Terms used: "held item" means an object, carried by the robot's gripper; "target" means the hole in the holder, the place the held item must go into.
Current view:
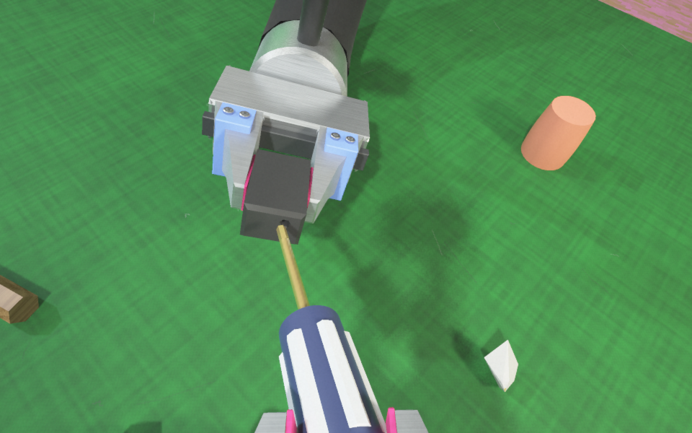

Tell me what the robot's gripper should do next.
Swing the object's tail end 13° left and 16° to the far side, pivoting on its leading end. Twist it 15° clockwise, as seen from its tail end. Shift the object 1.3 mm right and 5.5 mm to the far side. Then push it straight in.
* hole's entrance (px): (284, 223)
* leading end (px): (280, 228)
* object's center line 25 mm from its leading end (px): (291, 264)
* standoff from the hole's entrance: 8.3 mm
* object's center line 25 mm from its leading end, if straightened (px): (273, 277)
